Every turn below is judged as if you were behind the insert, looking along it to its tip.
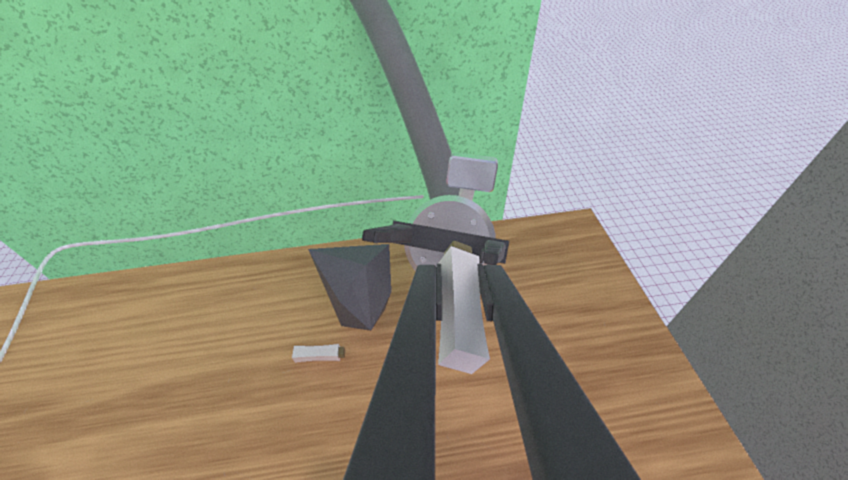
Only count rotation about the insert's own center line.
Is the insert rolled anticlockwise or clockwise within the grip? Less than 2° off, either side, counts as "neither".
Clockwise
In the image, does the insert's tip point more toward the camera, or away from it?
Away
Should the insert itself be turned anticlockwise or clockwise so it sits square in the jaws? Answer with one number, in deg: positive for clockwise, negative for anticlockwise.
-27.2
